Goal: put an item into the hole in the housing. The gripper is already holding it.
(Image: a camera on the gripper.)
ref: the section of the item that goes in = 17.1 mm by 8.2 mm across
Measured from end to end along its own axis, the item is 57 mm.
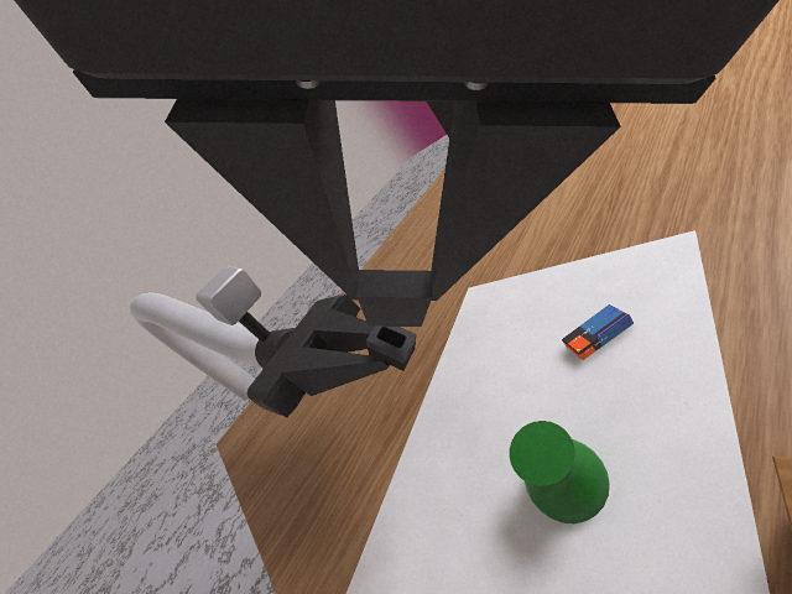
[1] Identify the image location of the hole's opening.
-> (391, 337)

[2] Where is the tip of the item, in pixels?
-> (395, 320)

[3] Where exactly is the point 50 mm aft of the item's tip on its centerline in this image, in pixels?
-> (394, 289)

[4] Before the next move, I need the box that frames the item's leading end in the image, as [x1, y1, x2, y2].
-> [382, 315, 407, 326]

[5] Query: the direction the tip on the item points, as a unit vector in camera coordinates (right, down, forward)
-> [0.00, 0.39, 0.92]

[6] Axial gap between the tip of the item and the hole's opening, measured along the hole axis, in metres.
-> 0.0137 m

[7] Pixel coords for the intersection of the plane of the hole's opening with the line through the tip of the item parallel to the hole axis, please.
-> (395, 331)

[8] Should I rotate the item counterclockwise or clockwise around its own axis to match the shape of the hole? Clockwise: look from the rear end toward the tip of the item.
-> clockwise

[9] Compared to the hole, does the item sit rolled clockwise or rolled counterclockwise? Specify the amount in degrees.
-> counterclockwise, 25.7°

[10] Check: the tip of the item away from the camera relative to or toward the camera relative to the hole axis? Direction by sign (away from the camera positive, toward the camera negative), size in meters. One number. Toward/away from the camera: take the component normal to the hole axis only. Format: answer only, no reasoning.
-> +0.0045

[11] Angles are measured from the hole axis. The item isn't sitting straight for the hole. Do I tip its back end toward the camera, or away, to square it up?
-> Away

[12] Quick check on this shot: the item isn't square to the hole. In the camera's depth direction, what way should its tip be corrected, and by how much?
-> Toward the camera, 12.5°

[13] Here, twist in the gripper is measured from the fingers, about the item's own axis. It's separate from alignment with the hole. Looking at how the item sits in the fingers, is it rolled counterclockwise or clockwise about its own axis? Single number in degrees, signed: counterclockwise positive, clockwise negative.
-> 0.0
